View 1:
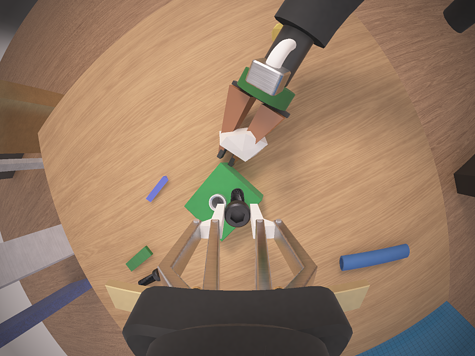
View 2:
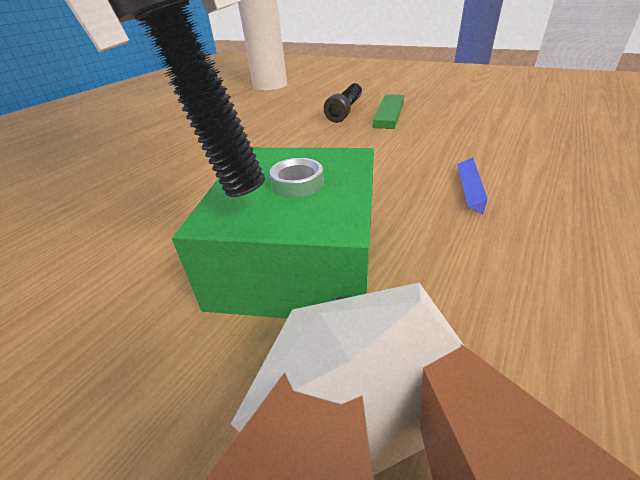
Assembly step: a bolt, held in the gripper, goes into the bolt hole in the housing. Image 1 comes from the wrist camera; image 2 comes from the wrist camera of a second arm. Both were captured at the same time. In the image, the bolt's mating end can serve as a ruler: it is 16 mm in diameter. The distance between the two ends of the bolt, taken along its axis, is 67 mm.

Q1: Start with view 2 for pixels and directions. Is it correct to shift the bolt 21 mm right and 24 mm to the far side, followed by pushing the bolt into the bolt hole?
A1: Not yet. Tilt the bolt's back end 13° right and 5° to the near side, pivoting on its tip. Then make that move, and slide it straight in.
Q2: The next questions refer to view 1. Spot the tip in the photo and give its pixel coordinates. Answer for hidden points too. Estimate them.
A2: [237, 194]
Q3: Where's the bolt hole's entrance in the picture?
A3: [217, 203]
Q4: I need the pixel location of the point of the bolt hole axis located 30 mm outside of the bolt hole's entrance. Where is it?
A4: [210, 208]
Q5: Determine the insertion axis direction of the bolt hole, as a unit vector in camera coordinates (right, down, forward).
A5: [0.17, -0.08, 0.98]
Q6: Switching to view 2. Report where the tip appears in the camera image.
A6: [245, 186]
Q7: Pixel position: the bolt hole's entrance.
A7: [295, 169]
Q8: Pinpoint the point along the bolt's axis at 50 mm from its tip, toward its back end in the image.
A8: [173, 32]
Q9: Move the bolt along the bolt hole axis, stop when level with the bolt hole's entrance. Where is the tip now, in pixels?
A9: [249, 204]
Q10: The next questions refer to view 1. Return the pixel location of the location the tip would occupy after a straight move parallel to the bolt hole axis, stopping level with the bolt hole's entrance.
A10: [238, 193]
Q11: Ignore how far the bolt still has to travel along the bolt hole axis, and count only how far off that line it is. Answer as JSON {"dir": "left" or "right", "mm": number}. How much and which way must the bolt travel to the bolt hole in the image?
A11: {"dir": "left", "mm": 28}
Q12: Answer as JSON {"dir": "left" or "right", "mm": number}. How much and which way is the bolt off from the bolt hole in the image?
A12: {"dir": "right", "mm": 28}
